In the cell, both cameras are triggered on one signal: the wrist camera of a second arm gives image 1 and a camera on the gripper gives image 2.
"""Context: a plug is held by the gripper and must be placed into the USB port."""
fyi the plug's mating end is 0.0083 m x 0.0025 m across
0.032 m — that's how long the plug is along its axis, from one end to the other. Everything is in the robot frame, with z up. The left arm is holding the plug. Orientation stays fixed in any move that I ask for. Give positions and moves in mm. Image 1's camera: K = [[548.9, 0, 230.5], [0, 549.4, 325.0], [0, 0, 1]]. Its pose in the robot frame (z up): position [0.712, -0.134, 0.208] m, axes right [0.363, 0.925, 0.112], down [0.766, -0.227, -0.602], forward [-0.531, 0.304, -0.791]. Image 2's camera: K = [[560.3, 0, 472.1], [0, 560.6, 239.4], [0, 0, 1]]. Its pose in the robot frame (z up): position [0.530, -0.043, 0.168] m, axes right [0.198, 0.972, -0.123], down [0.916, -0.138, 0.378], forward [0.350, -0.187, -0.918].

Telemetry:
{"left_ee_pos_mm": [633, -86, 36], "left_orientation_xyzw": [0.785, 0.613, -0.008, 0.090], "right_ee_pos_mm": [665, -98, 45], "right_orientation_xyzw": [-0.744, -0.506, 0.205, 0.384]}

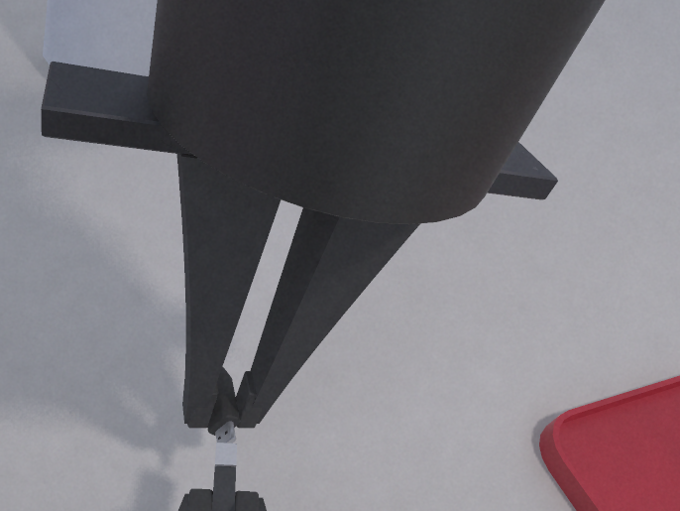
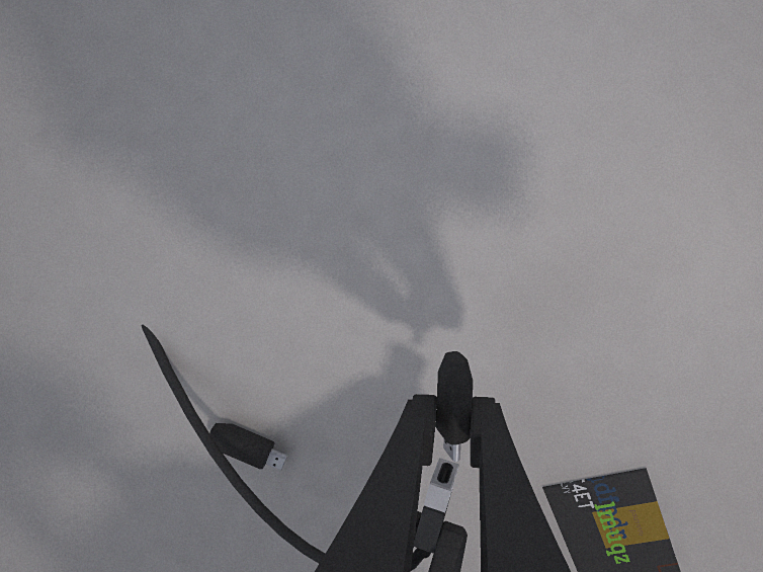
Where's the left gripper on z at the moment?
36 mm
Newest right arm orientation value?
[-0.744, -0.506, 0.205, 0.384]
